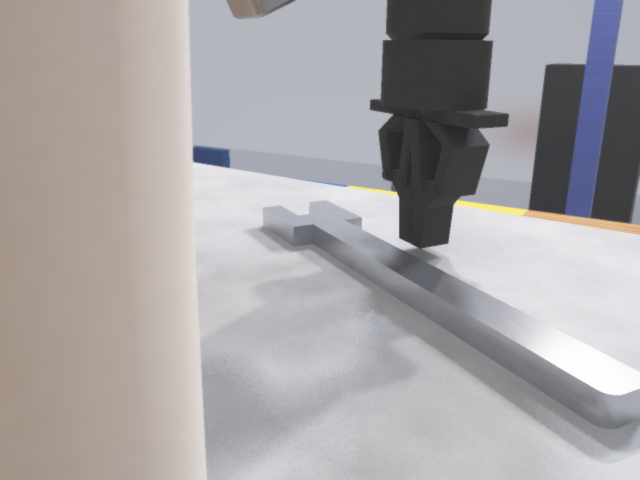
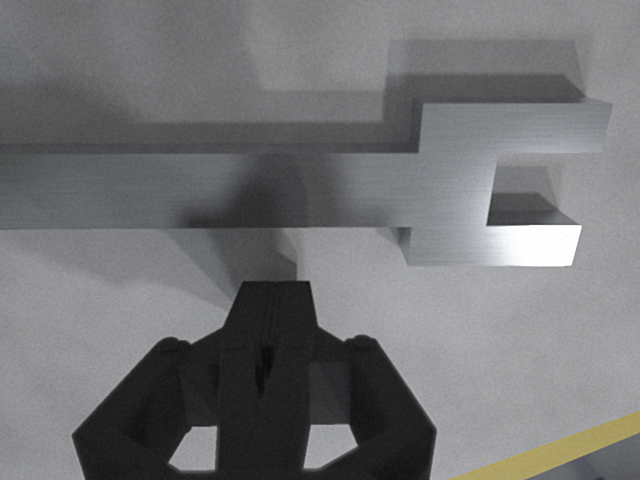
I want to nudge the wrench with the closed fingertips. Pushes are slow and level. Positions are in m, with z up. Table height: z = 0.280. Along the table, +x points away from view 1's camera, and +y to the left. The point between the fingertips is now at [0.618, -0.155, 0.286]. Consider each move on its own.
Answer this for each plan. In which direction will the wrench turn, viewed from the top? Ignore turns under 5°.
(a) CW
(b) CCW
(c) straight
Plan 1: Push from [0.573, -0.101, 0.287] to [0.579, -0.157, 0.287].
c
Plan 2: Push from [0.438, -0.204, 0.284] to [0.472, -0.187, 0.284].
c
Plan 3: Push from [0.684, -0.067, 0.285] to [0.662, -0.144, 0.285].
a
